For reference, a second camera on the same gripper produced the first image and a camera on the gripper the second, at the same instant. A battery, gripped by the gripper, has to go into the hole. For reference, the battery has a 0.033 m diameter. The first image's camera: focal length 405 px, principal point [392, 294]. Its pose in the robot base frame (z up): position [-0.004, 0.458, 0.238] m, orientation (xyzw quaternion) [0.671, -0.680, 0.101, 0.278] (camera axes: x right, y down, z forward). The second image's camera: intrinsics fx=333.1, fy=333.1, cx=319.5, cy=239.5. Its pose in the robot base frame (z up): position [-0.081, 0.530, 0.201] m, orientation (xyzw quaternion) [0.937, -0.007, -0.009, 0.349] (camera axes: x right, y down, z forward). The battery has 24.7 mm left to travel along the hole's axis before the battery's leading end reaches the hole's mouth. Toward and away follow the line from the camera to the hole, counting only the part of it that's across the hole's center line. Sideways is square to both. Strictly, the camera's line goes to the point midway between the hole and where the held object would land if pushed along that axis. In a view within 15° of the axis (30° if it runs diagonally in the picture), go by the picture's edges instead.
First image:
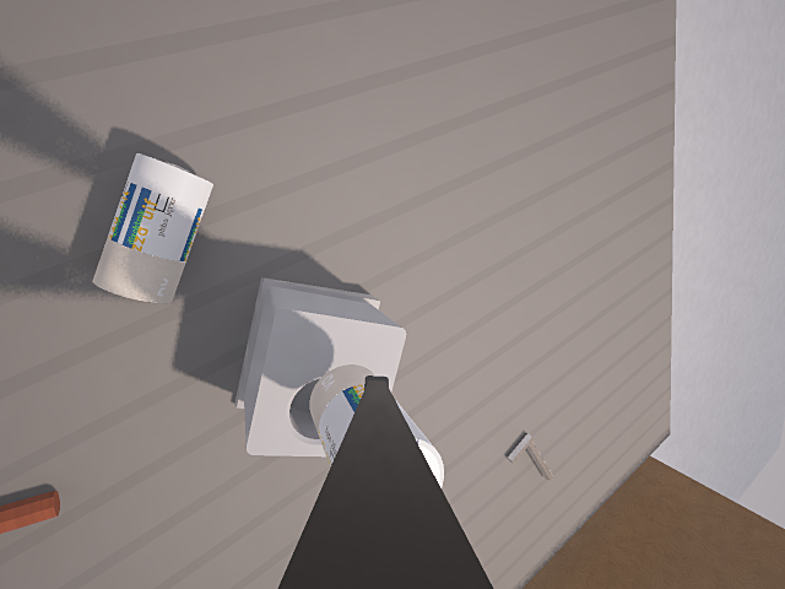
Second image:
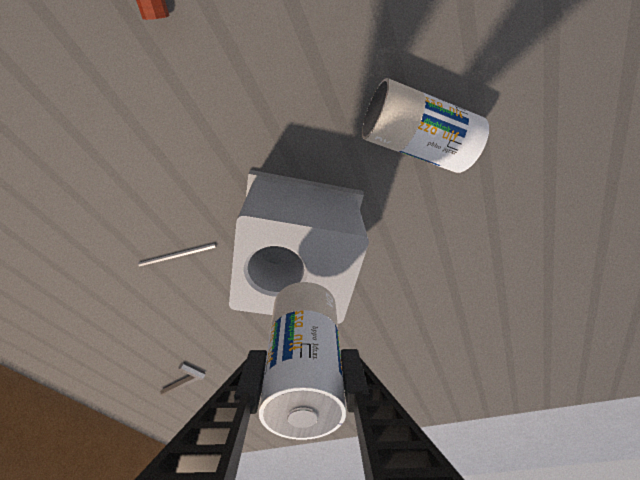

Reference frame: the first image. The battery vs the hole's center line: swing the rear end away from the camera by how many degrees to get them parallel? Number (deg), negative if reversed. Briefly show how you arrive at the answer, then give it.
If it were straight, the battery would be seen about 30° from end-on
It's seen about 30° from end-on
Its rear end leans 30 - 30 = 0°
So: 0
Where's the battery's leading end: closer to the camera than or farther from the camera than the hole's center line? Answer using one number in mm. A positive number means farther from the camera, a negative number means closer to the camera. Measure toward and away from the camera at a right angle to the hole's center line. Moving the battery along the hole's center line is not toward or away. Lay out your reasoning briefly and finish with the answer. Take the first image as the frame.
The first image: tip at [346, 399], hole at [323, 410]
The second image: tip at [304, 306], hole at [275, 271]
Let g be the gap along the axis, d the offset away from the first image's camera, and s the offset to the right in the first image
s ≈ 11.7 mm
In the first image it looks -0.1 mm out along the axis: 0.5 g + 0.86 d - 0.05 s = -0.1
In the second image it looks 18.0 mm across the axis (right is positive): -0.81 d + 0.58 s = 18.0
Solving: g = 24.8 mm, d = -13.8 mm
So: -13.8
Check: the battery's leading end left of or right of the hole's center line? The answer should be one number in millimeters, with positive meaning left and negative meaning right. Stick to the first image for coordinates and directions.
-11.7
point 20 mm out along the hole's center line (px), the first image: [332, 431]
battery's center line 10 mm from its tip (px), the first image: [352, 409]
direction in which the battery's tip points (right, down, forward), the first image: [-0.35, -0.21, 0.91]
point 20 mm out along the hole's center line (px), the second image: [272, 293]
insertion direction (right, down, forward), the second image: [-0.02, -0.51, 0.86]
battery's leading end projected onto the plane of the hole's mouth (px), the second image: [305, 278]
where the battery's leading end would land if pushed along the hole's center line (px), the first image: [334, 377]
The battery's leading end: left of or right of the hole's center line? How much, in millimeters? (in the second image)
right, 17.9 mm
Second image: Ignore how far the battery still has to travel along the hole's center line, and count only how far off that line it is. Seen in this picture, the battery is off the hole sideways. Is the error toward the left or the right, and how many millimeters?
Toward the right, 17.9 mm
